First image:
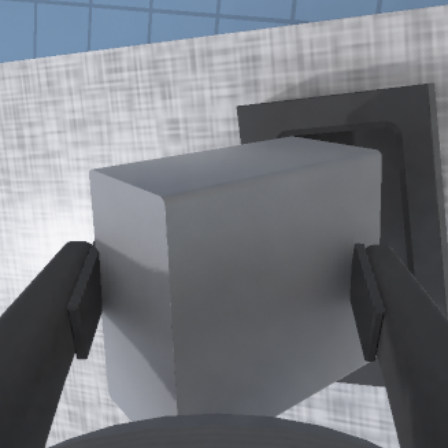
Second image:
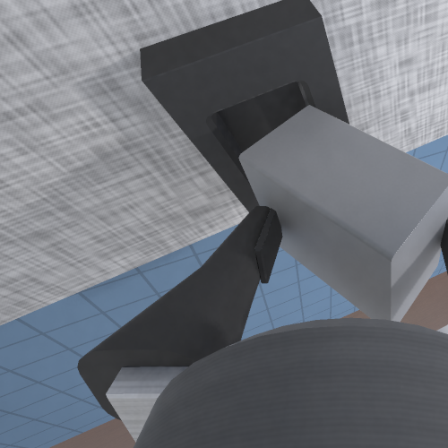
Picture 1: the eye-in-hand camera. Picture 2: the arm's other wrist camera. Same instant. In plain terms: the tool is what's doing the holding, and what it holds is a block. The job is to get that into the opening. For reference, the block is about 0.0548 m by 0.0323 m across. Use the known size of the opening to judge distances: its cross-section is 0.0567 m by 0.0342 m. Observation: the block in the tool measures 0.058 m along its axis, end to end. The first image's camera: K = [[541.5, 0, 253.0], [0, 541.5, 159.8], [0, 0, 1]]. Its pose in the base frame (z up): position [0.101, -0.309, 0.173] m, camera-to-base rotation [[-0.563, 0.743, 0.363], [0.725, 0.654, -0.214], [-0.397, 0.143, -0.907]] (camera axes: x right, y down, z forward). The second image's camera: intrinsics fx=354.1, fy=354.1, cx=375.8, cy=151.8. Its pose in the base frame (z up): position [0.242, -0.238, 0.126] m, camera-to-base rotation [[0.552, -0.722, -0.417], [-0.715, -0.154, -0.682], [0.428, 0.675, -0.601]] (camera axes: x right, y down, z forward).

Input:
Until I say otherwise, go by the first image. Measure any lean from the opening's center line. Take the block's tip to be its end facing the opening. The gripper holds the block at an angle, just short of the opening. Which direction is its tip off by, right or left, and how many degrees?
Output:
Right, 28 degrees
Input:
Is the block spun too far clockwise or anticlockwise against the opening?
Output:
clockwise
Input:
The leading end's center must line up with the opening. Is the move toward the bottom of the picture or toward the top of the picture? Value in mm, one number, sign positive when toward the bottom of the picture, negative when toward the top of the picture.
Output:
0.2
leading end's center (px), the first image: [330, 243]
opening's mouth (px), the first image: [344, 227]
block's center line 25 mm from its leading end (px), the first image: [258, 268]
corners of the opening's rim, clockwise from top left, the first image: [280, 137], [394, 127], [411, 321], [300, 315]
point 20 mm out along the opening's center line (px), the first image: [325, 246]
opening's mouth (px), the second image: [282, 149]
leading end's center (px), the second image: [292, 180]
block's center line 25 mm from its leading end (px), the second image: [341, 211]
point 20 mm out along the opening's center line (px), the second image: [296, 184]
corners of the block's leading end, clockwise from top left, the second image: [237, 155], [310, 103], [329, 196], [277, 246]
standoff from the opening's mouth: 17.3 mm
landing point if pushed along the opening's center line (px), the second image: [281, 150]
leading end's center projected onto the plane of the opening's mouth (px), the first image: [346, 226]
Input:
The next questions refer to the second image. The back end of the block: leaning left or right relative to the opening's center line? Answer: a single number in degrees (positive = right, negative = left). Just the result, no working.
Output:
28
